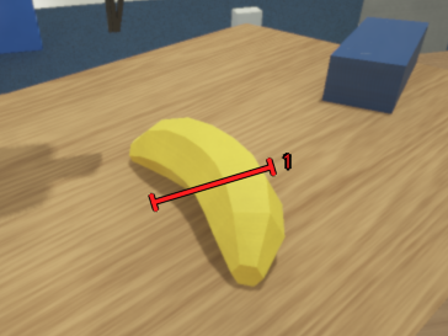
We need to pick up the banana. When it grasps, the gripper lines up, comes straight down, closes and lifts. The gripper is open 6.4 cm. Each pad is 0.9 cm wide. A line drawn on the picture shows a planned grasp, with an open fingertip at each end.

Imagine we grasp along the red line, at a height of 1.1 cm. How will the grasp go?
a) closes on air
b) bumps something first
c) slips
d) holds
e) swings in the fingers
d
